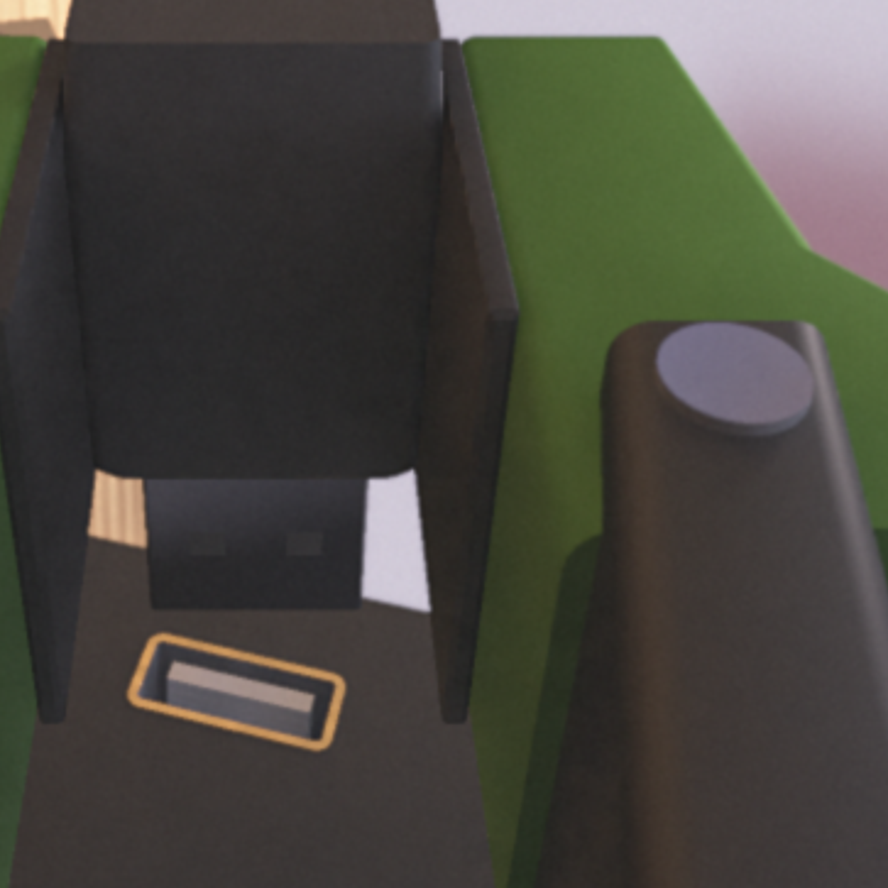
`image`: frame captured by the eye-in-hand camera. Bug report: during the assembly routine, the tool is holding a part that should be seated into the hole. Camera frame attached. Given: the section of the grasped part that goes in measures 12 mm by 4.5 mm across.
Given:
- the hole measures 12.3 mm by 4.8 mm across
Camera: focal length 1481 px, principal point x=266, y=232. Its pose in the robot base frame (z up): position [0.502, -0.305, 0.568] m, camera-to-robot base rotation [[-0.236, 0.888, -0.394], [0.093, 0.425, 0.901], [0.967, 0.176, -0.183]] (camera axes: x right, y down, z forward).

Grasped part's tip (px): x=256, y=582
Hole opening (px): x=237, y=690
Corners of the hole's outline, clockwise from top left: x=158, y=640, x=337, y=682, x=321, y=743, x=135, y=698
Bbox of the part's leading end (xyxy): [149, 552, 362, 612]
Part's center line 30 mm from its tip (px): x=253, y=142
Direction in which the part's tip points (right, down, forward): [0.00, 0.81, 0.59]
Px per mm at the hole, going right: 15.4
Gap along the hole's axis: 13.9 mm
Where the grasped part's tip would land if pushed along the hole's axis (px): x=249, y=728
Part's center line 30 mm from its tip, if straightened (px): x=276, y=145
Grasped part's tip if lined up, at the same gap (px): x=242, y=544

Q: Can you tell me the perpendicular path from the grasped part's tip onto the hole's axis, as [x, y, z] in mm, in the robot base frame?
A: [-2.2, 1.2, -1.5]

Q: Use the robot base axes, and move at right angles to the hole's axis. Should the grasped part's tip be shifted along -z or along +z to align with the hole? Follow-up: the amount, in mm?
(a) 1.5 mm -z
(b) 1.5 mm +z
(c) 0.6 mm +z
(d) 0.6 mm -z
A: a

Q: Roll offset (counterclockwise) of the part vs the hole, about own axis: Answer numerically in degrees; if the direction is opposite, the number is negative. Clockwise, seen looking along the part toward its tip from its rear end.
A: 15

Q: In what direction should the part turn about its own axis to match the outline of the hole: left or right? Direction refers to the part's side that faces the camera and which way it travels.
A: Left

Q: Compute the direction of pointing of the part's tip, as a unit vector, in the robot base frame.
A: [0.49, 0.87, 0.04]

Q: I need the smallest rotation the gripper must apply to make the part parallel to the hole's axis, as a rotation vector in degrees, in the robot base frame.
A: [-2, 1, 0]

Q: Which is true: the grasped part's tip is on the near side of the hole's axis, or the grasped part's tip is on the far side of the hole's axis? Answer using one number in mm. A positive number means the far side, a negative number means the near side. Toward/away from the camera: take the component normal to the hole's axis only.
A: -2.8

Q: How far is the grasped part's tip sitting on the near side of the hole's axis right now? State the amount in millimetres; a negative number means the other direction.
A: 2.8
